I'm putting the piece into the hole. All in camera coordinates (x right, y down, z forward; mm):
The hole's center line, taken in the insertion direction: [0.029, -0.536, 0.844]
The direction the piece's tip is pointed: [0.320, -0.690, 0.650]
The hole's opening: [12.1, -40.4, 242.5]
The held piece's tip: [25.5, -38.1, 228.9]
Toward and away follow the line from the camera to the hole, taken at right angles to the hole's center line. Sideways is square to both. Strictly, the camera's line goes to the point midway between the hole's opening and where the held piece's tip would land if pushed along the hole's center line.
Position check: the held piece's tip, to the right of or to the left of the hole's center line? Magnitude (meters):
Right, 0.0143 m
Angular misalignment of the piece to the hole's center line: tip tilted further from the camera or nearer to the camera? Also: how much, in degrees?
Nearer, 12°
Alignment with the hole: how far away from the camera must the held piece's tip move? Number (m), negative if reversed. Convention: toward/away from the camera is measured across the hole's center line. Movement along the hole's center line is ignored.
0.0035
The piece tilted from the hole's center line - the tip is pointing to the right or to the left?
Right
